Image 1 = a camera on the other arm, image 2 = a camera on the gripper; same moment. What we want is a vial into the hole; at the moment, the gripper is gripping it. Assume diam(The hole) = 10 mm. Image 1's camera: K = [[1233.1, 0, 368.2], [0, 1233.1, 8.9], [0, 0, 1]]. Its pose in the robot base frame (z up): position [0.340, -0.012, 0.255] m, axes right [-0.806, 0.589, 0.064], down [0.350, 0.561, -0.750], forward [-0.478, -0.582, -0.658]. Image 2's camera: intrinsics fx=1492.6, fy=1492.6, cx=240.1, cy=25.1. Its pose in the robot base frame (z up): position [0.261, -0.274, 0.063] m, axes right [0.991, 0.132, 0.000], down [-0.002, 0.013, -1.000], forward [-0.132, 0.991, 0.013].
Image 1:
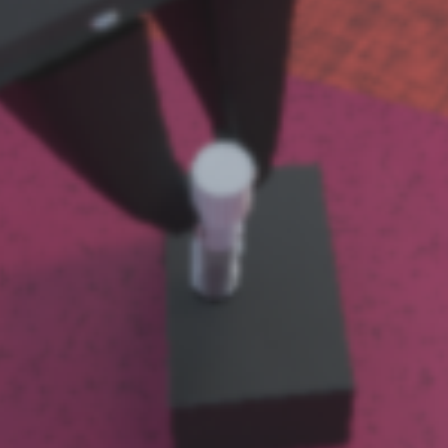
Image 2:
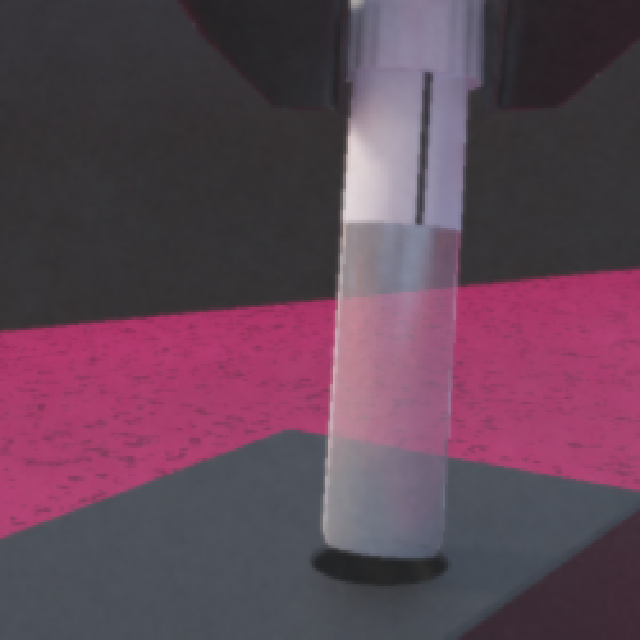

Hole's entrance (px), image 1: [215, 284]
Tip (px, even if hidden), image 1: [214, 281]
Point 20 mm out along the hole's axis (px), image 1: [214, 227]
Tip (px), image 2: [381, 548]
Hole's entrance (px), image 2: [379, 560]
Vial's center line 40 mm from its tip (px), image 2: [413, 35]
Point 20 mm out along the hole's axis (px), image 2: [378, 298]
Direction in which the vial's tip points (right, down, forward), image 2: [-0.08, 0.98, -0.19]
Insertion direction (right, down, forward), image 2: [0.00, 1.00, -0.01]
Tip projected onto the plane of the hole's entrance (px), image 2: [381, 561]
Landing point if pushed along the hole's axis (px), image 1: [215, 284]

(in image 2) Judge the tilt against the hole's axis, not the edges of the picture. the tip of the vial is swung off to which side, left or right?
left

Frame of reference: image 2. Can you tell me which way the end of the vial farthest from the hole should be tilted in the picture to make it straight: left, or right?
Left

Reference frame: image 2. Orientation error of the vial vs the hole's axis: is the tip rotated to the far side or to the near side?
Near side

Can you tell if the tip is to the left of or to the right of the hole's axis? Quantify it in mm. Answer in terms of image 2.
Right, 0.2 mm

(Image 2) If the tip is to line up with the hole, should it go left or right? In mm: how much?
Left, 0.2 mm

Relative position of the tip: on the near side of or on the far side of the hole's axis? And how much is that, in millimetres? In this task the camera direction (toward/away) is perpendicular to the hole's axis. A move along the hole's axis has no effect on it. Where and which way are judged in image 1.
0.0 mm

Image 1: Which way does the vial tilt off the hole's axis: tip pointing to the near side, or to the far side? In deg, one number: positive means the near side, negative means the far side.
-11

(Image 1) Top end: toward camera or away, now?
toward
